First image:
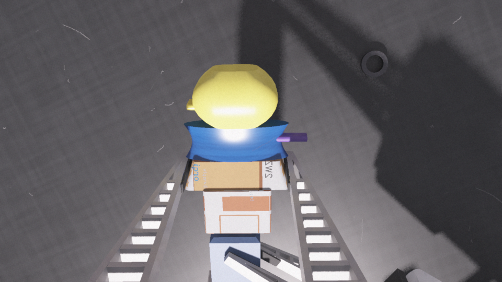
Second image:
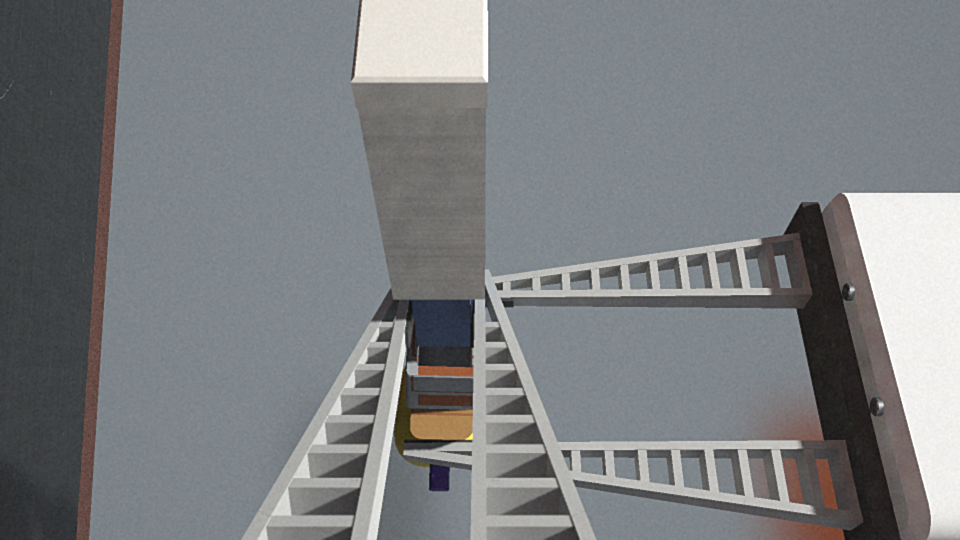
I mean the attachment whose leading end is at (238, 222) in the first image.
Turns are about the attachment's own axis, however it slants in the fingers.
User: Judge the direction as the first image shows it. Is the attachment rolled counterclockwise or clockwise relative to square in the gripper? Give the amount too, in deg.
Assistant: 0°
